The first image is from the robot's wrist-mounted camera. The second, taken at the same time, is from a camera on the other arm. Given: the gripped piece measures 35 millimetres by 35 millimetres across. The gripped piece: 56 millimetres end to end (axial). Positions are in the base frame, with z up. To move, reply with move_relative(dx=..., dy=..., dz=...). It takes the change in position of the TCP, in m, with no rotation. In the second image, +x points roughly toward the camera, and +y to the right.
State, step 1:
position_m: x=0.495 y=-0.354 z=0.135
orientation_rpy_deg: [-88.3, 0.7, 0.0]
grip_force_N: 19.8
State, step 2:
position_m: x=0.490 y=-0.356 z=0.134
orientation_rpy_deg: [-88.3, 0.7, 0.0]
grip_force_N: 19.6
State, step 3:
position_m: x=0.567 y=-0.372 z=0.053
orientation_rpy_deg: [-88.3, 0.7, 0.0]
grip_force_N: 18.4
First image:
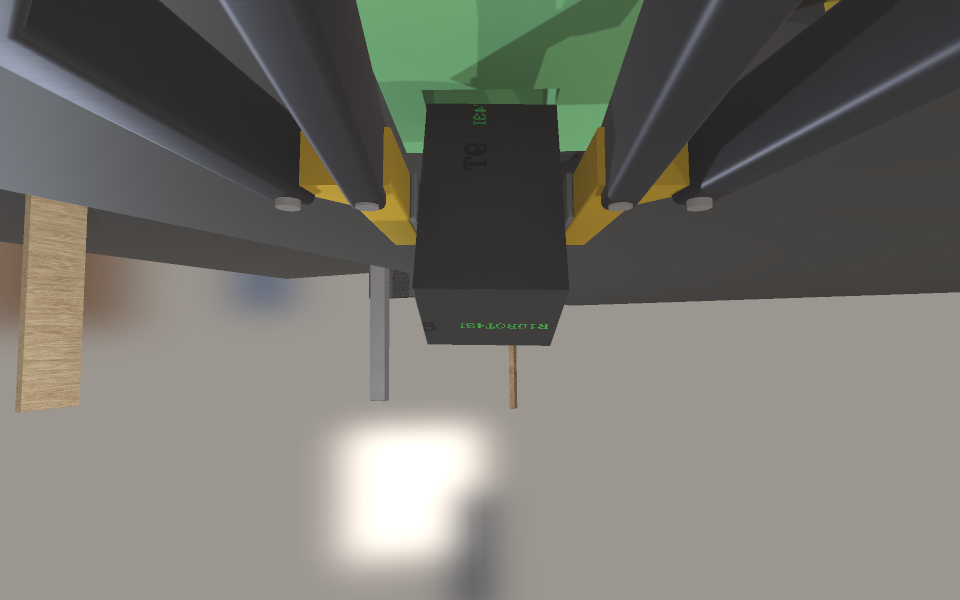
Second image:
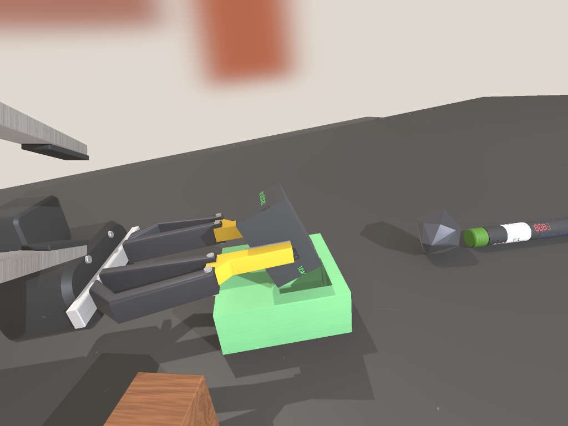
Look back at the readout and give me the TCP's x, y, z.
x=0.567 y=-0.372 z=0.053

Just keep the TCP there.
move_relative(dx=0.000, dy=0.000, dz=0.000)
